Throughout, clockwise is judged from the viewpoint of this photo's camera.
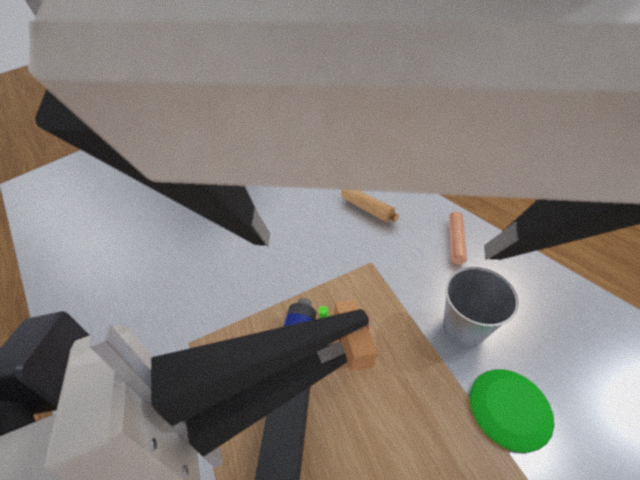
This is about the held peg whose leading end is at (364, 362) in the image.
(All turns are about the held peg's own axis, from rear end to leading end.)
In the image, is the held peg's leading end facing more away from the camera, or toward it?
toward
